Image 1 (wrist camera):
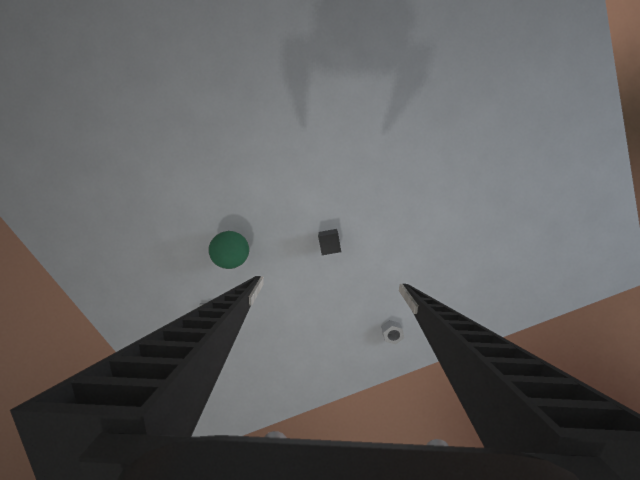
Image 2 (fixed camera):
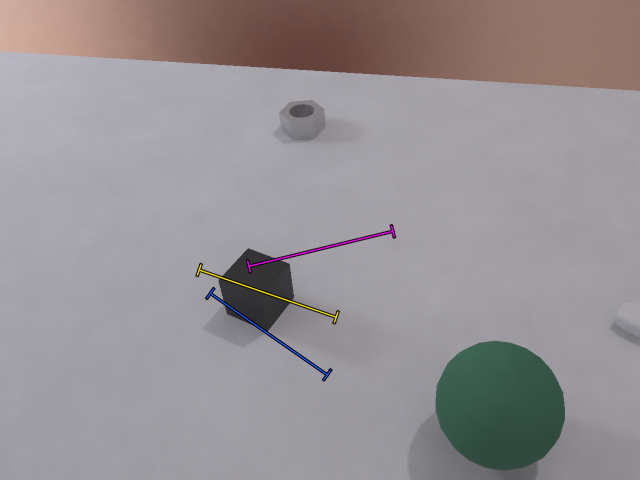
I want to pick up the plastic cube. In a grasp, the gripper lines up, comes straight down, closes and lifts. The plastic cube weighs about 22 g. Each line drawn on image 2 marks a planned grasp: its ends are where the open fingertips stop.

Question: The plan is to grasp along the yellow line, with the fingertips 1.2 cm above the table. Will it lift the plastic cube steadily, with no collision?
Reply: Yes.
